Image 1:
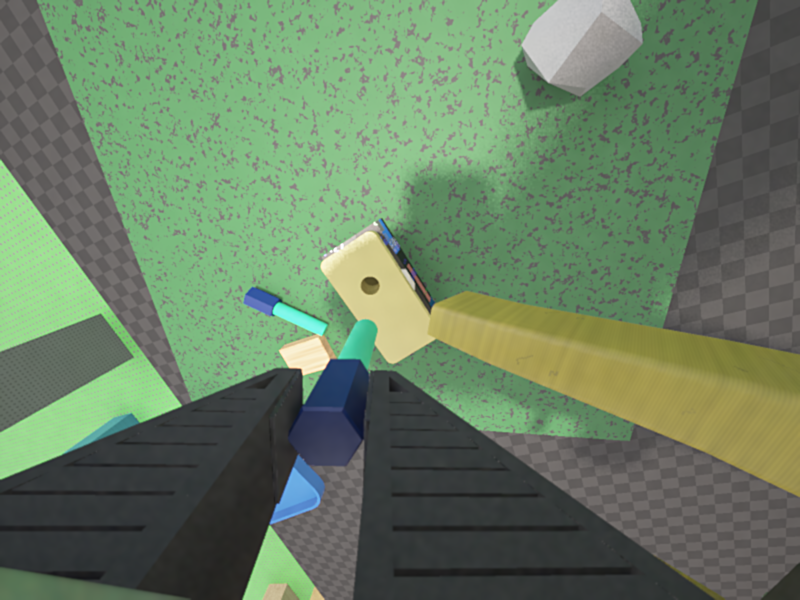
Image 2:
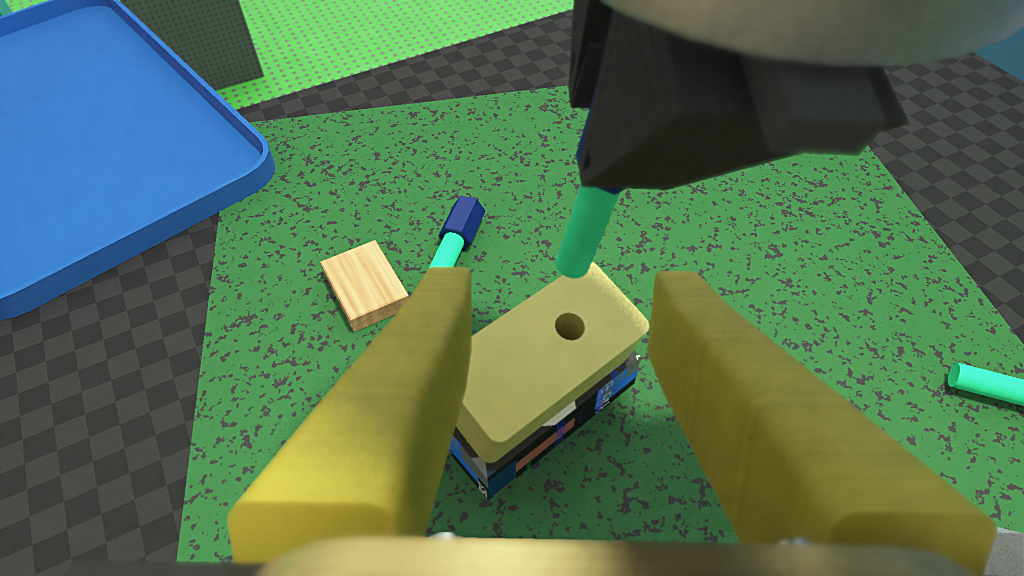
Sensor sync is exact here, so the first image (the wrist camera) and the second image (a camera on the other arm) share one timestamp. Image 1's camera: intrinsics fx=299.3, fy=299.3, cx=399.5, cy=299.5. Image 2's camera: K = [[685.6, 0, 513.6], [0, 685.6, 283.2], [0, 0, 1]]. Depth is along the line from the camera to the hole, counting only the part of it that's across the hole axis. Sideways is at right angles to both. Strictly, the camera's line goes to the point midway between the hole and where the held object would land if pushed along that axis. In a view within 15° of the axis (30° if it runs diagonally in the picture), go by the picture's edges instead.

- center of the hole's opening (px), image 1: (370, 285)
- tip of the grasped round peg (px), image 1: (365, 330)
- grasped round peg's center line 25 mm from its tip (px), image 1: (354, 360)
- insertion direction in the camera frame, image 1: [-0.04, -0.25, 0.97]
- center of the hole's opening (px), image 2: (569, 326)
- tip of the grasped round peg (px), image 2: (572, 263)
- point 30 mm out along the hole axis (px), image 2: (592, 281)
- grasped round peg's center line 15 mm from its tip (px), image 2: (584, 229)
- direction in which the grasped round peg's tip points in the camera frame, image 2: [-0.13, 0.53, 0.84]
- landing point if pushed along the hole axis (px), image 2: (544, 328)
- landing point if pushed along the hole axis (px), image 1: (371, 301)

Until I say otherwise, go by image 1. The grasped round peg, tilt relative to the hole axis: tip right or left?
right

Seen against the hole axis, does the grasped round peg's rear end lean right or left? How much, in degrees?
4° left

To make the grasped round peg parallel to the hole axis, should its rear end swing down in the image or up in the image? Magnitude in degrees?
0°

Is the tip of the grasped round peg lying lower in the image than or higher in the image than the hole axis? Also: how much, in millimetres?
8.4 mm lower

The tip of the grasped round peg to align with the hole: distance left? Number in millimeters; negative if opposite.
+0.4
